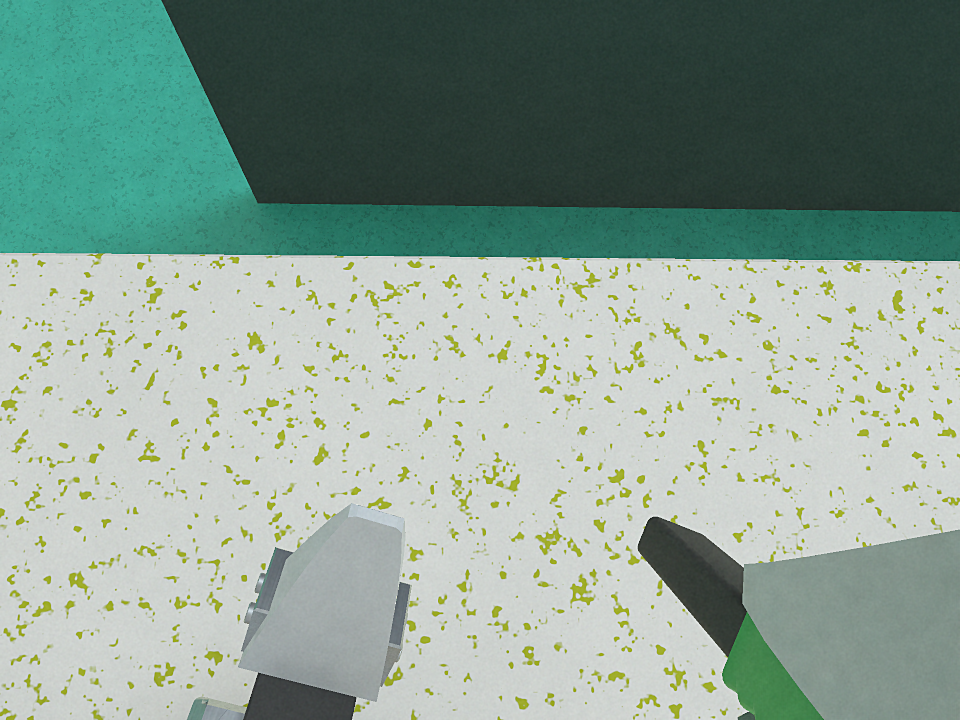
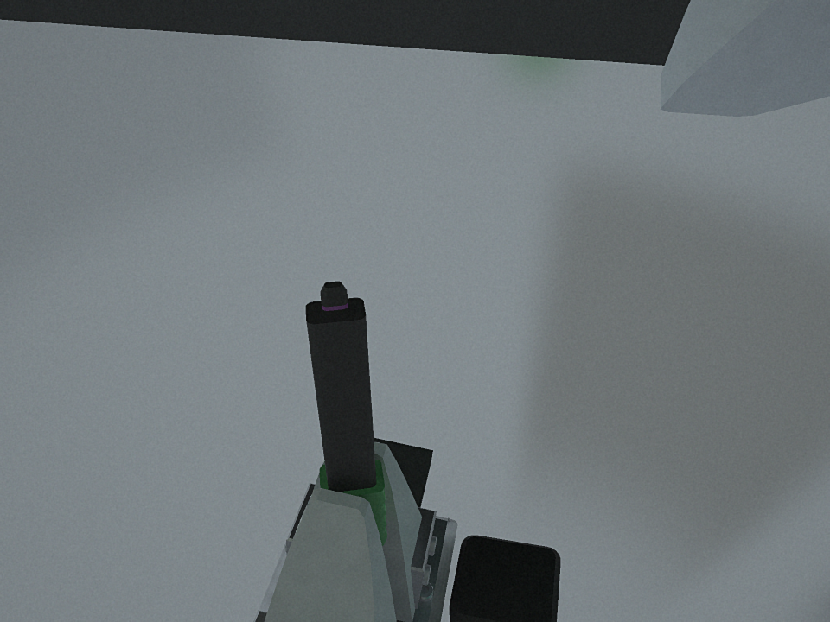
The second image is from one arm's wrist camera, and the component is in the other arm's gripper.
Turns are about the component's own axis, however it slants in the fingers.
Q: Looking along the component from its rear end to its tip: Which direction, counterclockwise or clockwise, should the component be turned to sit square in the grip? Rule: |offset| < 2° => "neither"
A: Counterclockwise
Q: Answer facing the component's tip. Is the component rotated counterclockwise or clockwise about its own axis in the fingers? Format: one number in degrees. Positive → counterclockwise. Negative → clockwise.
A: 20
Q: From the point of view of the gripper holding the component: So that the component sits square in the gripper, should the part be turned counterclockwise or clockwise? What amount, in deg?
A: Counterclockwise, 20°
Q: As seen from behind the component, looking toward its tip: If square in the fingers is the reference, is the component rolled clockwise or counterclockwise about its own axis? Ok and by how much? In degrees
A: Clockwise, 20°
